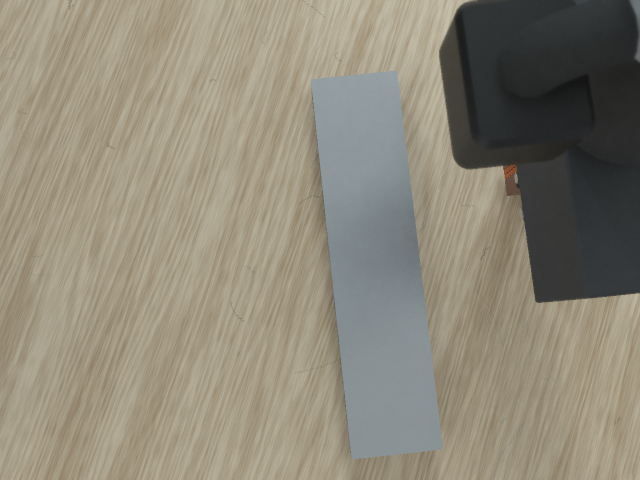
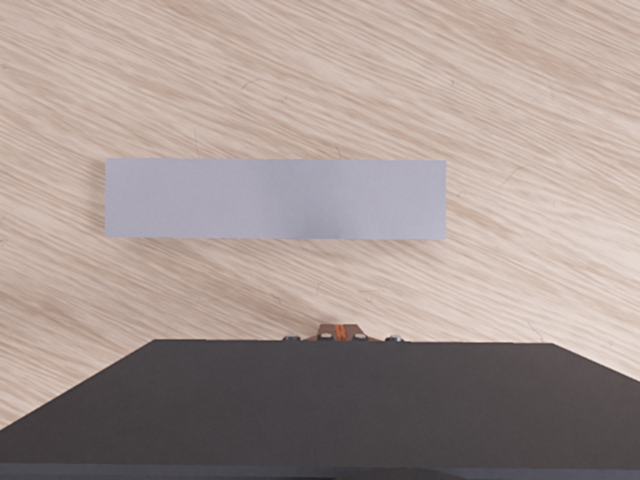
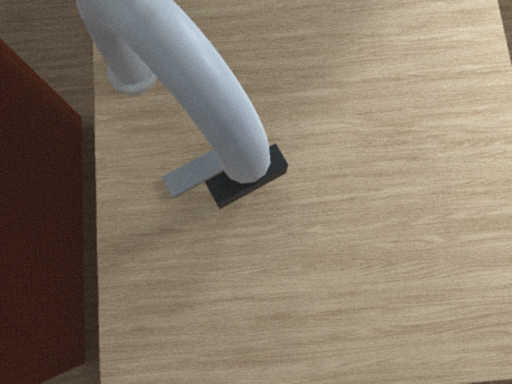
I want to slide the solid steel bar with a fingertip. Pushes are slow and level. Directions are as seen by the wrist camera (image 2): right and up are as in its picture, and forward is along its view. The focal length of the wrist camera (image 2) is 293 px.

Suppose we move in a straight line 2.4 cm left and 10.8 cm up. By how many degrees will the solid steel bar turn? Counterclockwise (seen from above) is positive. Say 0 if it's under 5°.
34

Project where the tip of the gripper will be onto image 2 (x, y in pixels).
(293, 128)

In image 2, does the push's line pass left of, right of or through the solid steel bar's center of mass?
Right of it

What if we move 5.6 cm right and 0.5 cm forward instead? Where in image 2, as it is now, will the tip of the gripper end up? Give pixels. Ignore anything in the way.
(440, 331)

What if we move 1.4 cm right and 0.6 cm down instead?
(365, 346)
